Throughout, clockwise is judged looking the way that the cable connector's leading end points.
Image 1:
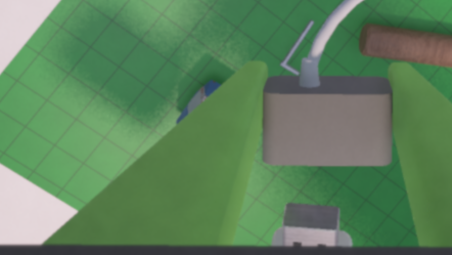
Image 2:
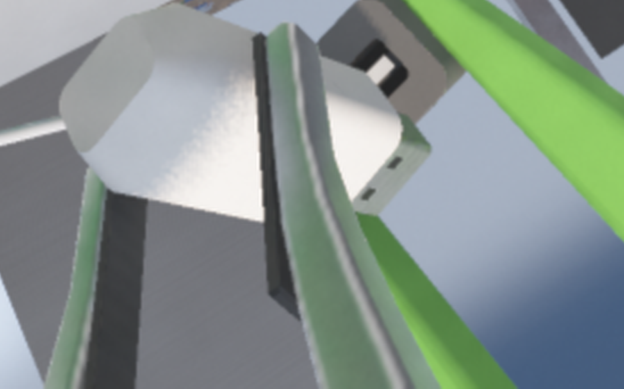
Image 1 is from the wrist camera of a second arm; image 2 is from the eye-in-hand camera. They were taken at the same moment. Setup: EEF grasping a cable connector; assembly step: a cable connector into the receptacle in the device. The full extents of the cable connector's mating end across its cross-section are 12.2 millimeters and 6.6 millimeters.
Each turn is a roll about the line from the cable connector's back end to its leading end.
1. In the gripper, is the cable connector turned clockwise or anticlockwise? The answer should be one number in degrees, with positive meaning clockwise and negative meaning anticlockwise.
-13
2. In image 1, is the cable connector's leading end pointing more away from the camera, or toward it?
Toward
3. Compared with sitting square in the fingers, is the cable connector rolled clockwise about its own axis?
No
